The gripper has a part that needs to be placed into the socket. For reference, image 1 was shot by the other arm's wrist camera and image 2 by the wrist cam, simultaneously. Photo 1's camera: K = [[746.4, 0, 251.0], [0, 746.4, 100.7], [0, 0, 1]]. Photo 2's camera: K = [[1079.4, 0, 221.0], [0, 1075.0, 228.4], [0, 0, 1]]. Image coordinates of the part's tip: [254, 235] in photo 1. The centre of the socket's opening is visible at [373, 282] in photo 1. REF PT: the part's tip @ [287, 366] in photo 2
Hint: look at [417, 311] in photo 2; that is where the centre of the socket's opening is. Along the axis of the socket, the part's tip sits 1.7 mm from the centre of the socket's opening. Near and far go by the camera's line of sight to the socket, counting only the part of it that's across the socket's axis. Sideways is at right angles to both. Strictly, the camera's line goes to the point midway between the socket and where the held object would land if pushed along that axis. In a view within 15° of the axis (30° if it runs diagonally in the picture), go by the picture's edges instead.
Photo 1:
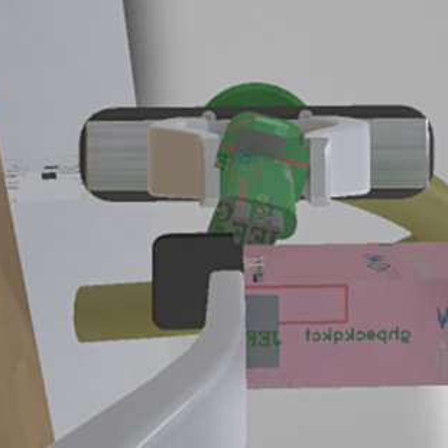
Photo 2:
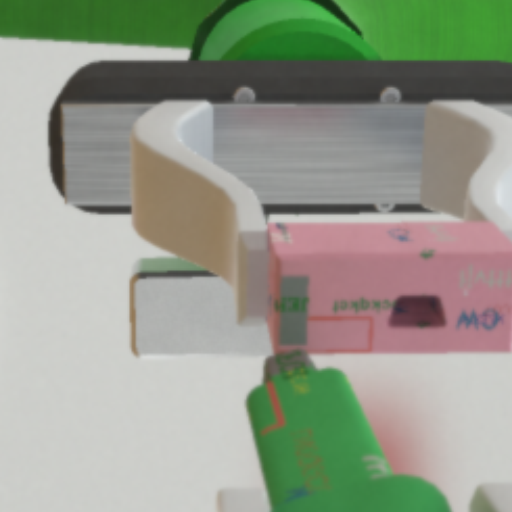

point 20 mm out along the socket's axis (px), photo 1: [354, 241]
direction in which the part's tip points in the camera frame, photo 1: [-0.03, 0.12, -0.99]
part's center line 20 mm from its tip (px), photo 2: [309, 428]
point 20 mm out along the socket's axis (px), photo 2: [450, 369]
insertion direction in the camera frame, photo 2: [-0.04, -0.29, 0.96]
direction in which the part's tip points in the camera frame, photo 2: [-0.08, -0.27, 0.96]
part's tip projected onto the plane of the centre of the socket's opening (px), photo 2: [286, 361]
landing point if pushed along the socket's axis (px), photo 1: [255, 238]
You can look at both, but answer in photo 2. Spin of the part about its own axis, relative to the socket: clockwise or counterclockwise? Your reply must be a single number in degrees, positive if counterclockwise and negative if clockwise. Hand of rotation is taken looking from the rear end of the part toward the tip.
14
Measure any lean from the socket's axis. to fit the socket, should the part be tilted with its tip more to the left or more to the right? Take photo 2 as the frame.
right
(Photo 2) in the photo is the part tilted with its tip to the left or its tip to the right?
left
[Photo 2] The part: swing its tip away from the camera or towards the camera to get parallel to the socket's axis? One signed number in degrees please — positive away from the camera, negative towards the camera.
0
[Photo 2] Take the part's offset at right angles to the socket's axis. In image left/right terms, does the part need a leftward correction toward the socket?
No
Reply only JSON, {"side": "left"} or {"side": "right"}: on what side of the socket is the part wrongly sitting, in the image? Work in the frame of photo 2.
{"side": "left"}
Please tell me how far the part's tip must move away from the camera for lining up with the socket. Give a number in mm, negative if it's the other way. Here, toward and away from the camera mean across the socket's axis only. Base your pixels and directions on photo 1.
12.2
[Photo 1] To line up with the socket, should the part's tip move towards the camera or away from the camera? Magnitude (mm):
12.2 mm away
